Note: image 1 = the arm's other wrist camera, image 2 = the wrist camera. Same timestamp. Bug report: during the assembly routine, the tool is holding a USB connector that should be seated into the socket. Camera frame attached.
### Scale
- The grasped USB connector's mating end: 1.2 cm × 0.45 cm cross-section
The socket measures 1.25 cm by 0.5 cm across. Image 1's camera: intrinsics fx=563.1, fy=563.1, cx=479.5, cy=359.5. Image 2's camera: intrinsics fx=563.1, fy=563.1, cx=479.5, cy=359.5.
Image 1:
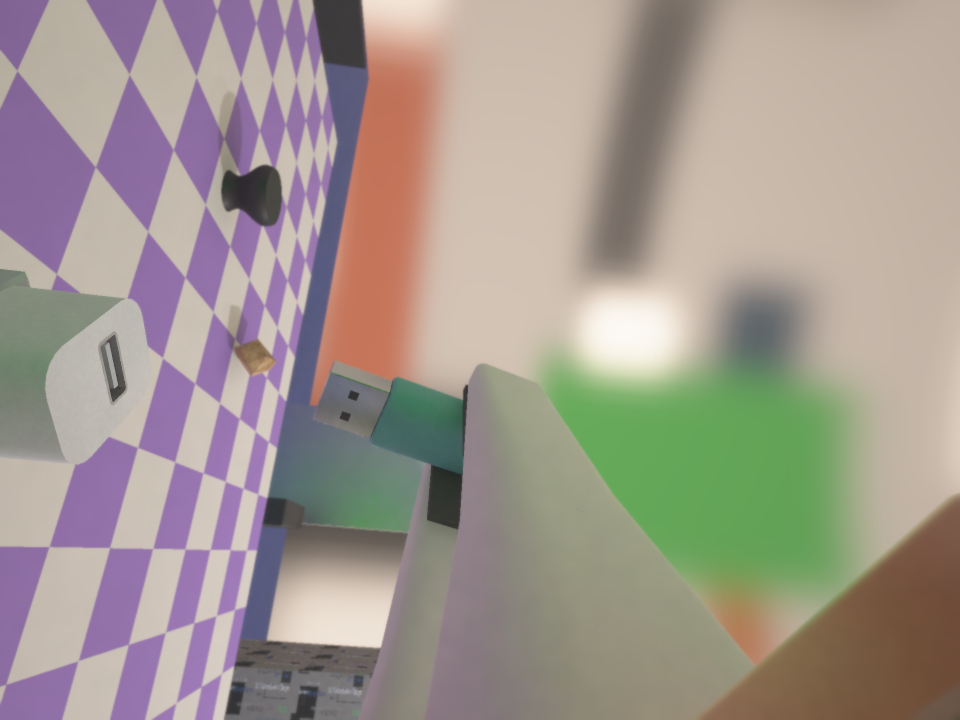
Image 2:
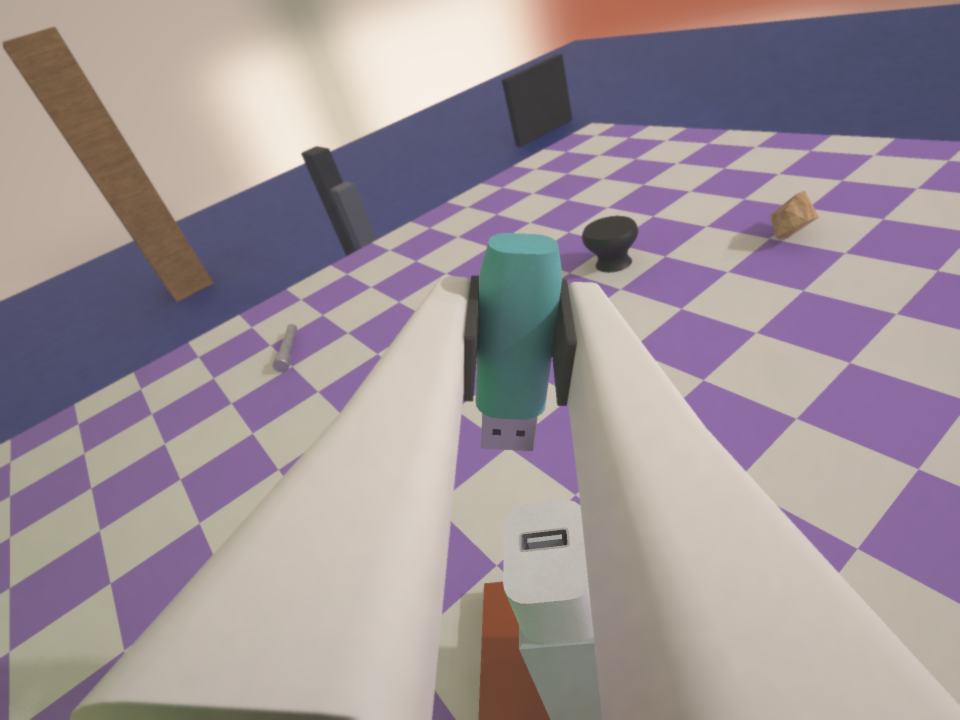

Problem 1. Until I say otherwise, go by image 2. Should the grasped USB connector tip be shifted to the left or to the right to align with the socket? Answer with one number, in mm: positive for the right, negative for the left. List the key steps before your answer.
Tip at [507, 443], socket at [544, 539]
Gap along the axis ≈ 39.7 mm
Pushed straight in, it lands at [540, 544]
Its miss has a component of 5.1 px to the left
Scale that way ≈ 3.68 px/mm
Offset = 5.1 / 3.68 = 1.4 mm
=> 1.4
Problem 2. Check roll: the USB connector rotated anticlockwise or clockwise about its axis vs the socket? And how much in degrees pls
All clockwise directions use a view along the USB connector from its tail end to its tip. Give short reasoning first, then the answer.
Across its tip, its midline runs from [481, 442] to [533, 444]
Matched to the socket, that would run from [481, 442] to [533, 444]
So it's rolled about 0°
=> 0 degrees
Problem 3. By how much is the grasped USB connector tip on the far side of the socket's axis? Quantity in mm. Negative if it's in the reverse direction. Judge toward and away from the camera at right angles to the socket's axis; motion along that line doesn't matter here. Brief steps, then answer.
Image 2: tip at [507, 443], socket at [544, 539]
Image 1: tip at [323, 389], socket at [113, 368]
Let g be the gap along the axis, d the offset away from image 2's camera, and s the offset to the right in image 2
s ≈ -1.4 mm
In image 2 it looks 22.4 mm out along the axis: 0.59 g + 0.81 d + 0.01 s = 22.4
In image 1 it looks 34.3 mm out along the axis: 0.88 g + 0.32 d + 0.34 s = 34.3
Solving: g = 40.1 mm, d = -1.5 mm
=> -1.5
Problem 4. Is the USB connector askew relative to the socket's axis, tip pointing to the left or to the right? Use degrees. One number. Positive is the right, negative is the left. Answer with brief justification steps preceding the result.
Tip at [507, 443]
50 mm back along its center line: [523, 243]
If it were straight, that would be at [444, 250]
The difference has a component of 77.1 px to the right
At about 5.64 px/mm, that's 77.1 / 5.64 = 13.7 mm
Its tail end leans asin(13.7 / 50) = 16° that way, so its tip points to the left
=> -16
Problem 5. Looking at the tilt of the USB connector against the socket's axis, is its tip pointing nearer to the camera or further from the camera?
further
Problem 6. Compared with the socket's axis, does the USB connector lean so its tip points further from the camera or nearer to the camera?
further
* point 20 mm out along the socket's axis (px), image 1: [221, 380]
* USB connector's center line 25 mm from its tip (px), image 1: [442, 430]
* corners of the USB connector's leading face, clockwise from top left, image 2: [481, 435], [533, 437], [533, 452], [480, 449]
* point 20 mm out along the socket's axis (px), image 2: [529, 492]
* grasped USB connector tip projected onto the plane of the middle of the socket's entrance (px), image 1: [108, 367]
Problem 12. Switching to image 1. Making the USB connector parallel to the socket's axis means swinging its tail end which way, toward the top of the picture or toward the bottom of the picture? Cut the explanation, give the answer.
up
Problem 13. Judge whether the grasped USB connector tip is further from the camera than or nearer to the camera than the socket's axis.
nearer
